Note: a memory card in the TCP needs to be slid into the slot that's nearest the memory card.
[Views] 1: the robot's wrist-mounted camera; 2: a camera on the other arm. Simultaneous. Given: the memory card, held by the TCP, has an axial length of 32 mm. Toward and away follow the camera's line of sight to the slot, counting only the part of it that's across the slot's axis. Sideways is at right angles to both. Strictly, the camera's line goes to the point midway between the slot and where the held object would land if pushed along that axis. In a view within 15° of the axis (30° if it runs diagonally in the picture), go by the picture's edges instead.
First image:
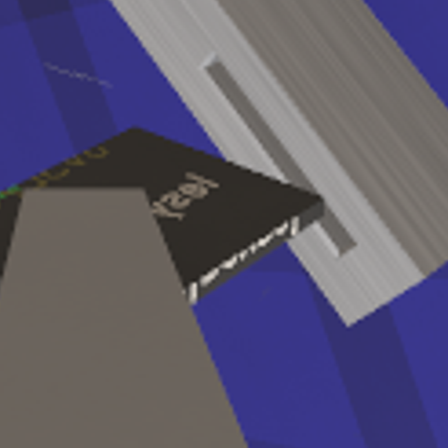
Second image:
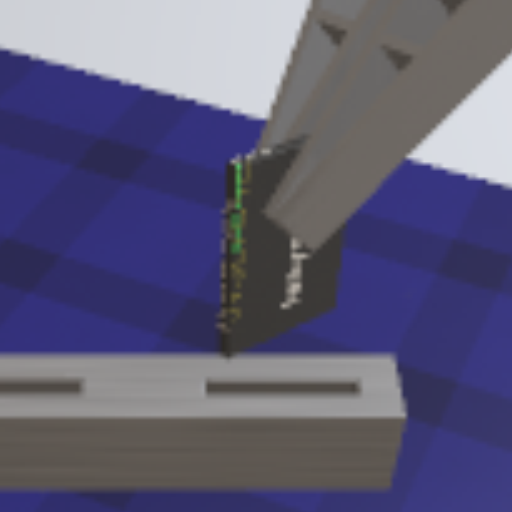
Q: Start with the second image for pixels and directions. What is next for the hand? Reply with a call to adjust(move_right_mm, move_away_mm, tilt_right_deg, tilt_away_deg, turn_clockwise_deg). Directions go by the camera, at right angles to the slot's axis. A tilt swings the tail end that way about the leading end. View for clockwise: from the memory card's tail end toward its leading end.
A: adjust(1.4, -3.0, 1, -9, 39)
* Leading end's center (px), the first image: (225, 168)
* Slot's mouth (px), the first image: (274, 153)
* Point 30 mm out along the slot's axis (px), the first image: (70, 278)
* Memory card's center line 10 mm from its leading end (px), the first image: (165, 202)
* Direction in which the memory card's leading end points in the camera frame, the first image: [0.68, -0.31, 0.67]
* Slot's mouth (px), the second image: (281, 385)
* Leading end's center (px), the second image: (278, 331)
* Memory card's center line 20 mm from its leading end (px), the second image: (288, 218)
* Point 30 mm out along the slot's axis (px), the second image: (297, 239)
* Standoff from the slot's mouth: 9.2 mm
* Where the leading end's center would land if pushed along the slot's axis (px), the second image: (273, 372)
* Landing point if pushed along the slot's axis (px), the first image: (283, 133)
